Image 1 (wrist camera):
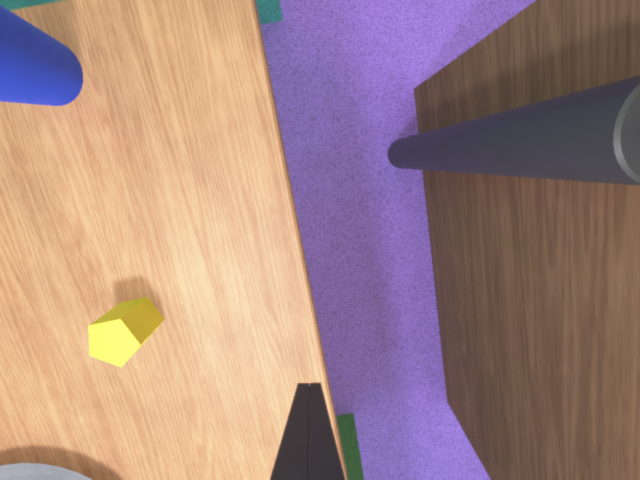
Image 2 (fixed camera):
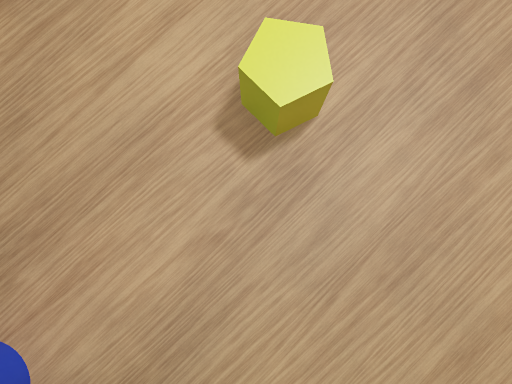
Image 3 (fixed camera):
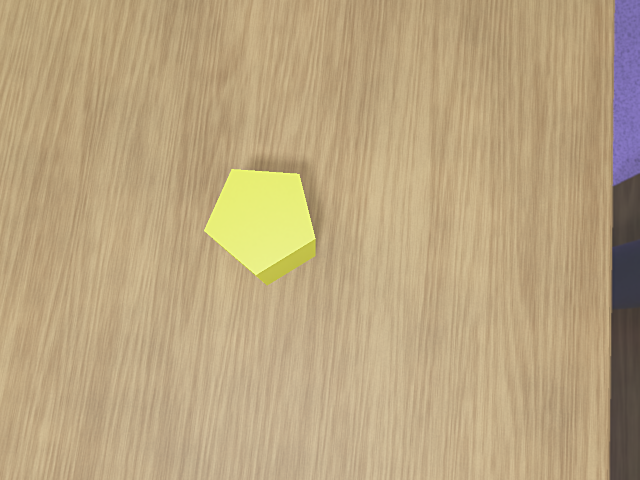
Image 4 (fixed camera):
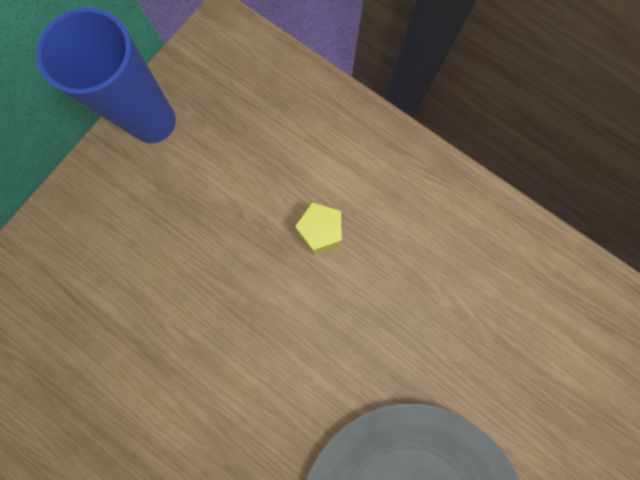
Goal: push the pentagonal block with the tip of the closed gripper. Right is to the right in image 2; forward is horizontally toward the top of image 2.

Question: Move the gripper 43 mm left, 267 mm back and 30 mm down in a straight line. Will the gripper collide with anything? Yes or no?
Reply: No
